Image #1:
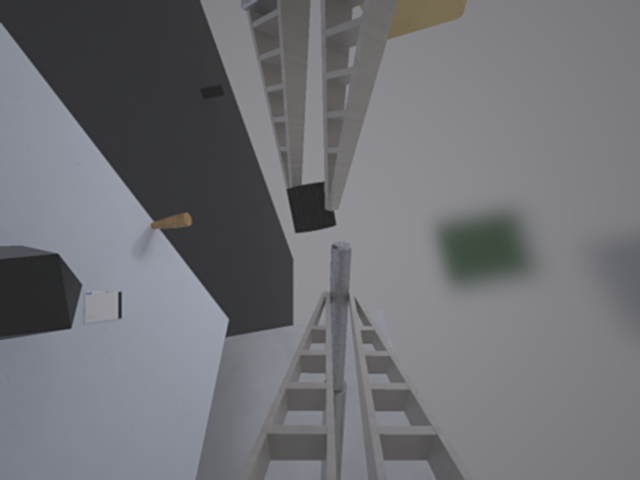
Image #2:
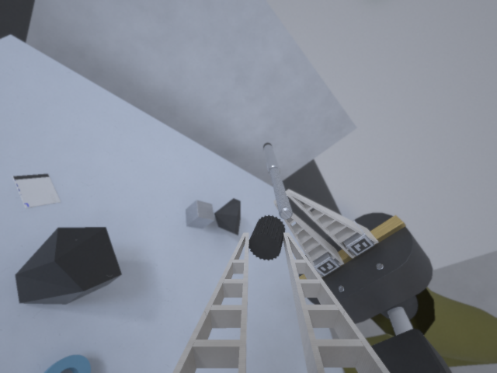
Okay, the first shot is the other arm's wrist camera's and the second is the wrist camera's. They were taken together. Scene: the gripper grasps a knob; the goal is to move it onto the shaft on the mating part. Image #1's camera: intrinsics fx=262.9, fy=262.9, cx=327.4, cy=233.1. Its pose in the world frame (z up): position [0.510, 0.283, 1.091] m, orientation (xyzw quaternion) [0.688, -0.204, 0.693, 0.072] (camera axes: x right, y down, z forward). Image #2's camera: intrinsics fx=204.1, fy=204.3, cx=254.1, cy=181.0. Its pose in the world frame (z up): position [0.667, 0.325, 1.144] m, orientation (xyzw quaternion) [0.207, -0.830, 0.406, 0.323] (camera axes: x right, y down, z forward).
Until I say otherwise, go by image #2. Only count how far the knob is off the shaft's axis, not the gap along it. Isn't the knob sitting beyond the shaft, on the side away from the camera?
Yes
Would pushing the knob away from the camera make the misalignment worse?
Yes
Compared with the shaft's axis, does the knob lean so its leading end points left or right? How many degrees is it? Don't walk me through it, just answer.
16° right
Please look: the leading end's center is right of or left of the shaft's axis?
left
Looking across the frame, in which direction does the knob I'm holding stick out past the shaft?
To the left.
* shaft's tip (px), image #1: (341, 244)
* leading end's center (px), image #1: (315, 228)
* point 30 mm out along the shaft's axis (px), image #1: (345, 162)
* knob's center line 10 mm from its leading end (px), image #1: (310, 202)
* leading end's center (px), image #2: (270, 227)
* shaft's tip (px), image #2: (286, 214)
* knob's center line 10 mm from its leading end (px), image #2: (267, 238)
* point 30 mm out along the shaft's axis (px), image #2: (296, 252)
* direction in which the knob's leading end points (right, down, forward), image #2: [0.27, -0.39, 0.88]
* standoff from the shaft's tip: 5.0 mm
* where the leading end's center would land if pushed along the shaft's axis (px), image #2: (270, 222)
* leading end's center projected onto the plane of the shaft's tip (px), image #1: (315, 241)
